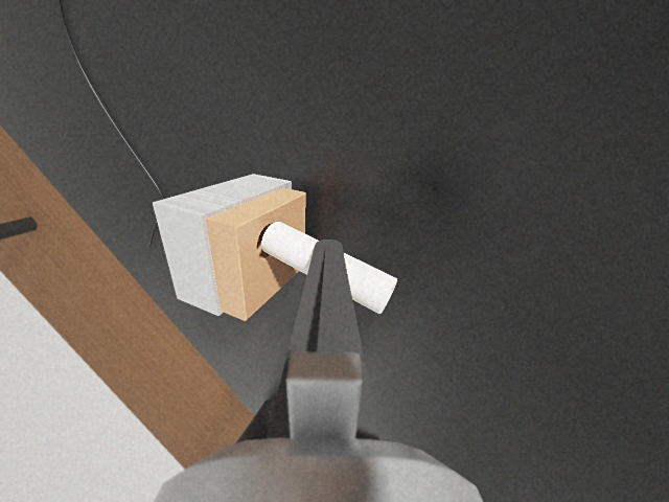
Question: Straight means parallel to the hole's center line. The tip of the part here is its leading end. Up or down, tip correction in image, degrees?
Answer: Down 10°

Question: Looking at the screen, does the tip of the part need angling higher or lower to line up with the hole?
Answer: Lower

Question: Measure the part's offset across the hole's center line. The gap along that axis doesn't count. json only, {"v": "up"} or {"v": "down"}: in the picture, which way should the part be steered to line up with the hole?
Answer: {"v": "down"}

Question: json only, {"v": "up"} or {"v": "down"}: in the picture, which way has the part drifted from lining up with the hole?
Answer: {"v": "up"}

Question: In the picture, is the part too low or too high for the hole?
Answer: It's too high in the picture.
